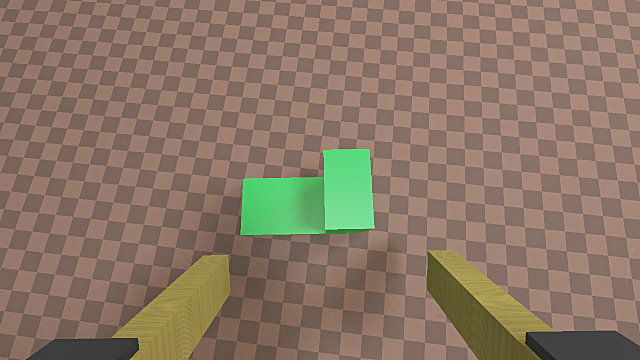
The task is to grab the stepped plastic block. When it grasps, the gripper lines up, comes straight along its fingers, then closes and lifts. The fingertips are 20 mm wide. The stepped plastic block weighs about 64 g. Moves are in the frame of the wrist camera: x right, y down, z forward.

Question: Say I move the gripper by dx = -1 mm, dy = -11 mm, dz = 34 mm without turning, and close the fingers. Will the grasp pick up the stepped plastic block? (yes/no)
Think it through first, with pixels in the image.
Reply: Open fingertips: (246, 236) and (404, 233)
Their height above the table: 14 mm
Way in: clear.
The fingers overlap it by 25 mm from their tips.
Width at the pads: 22 mm
Once gripped, the pads press on it head-on.
Weight: about 64 g
Center of mass: (325, 201)
The pads can hold that.
Answer: yes

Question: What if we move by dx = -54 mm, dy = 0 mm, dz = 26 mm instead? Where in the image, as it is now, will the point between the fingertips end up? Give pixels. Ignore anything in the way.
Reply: (236, 256)

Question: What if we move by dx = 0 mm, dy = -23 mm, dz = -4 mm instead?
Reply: (327, 226)

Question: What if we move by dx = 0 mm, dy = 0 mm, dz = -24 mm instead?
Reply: (329, 292)

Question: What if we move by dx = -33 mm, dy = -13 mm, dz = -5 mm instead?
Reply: (259, 247)

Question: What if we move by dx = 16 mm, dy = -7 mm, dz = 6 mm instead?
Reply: (357, 255)

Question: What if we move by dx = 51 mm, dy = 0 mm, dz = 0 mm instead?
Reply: (430, 271)

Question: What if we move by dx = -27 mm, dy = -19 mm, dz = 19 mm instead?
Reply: (278, 227)

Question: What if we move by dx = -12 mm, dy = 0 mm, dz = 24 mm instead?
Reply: (306, 257)
